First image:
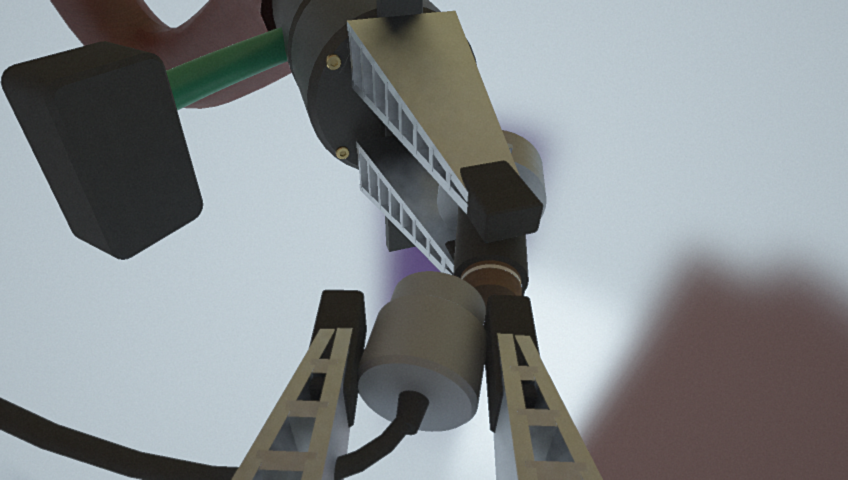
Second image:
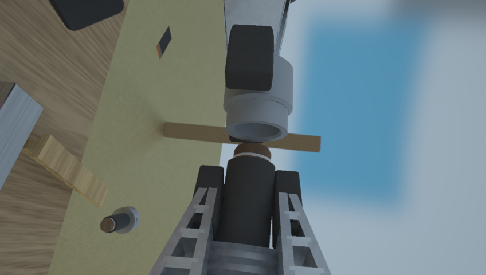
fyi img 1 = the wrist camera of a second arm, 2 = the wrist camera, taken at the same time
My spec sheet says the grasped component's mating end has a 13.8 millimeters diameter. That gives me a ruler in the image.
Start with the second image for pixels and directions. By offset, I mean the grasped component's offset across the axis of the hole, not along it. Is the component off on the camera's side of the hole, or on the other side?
the other side

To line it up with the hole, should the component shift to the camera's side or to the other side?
the camera's side

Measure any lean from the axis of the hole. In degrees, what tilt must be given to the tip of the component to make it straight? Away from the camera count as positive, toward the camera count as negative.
-7°

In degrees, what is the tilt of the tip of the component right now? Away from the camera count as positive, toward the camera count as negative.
+7°

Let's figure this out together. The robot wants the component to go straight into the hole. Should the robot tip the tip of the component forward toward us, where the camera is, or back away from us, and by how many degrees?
Forward toward us, 7 degrees.

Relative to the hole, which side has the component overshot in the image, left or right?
Left

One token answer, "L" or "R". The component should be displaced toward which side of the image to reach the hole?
R

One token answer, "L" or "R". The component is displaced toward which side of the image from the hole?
L

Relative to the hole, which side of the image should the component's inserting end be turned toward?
Left

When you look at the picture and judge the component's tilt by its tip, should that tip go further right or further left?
The tip should go further left.
